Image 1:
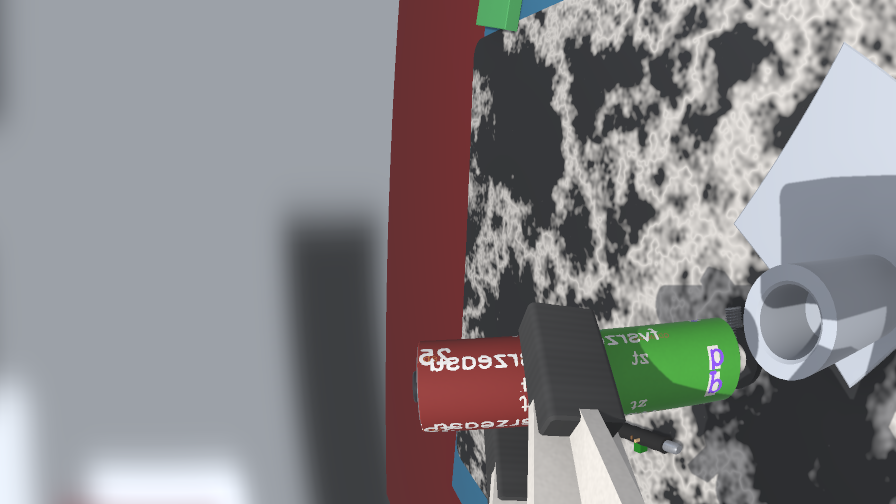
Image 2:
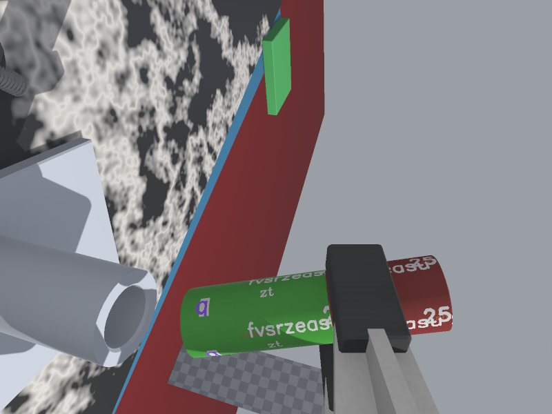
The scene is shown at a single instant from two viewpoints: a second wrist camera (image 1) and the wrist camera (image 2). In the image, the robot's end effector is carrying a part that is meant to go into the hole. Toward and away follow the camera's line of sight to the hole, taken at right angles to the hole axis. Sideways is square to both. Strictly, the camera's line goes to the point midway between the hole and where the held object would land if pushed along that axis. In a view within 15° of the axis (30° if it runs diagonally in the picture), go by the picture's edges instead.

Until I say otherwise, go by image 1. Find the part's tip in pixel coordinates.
(719, 358)
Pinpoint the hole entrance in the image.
(787, 322)
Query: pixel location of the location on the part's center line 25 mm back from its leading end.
(616, 372)
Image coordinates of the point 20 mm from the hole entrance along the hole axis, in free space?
(743, 335)
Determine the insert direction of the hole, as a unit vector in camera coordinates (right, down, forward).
[0.94, -0.04, 0.34]
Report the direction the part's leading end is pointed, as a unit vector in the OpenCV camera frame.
[1.00, -0.05, -0.01]
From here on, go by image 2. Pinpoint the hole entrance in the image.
(128, 316)
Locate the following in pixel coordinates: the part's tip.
(194, 322)
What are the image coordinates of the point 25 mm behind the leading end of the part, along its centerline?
(282, 311)
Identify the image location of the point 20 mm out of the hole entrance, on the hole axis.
(188, 334)
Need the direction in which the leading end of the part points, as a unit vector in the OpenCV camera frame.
[-0.97, 0.17, 0.15]
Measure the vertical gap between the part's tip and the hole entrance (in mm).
23
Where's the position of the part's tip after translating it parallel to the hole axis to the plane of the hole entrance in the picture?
(123, 302)
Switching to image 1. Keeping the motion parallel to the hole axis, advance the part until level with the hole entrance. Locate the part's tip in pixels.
(772, 342)
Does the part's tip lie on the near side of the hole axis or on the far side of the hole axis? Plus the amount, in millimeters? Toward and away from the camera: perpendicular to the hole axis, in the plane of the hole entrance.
6 mm to the far side
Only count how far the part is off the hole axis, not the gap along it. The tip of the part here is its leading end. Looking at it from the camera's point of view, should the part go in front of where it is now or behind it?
front
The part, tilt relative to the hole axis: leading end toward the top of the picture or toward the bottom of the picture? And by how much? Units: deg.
5.9° down
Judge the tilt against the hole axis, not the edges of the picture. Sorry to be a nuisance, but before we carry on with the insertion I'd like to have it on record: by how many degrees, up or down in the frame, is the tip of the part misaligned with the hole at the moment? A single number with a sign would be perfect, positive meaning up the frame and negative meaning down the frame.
-5.9°
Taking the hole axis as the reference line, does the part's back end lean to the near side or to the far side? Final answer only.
far side
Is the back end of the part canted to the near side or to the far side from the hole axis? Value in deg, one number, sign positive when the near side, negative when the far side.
-19.4
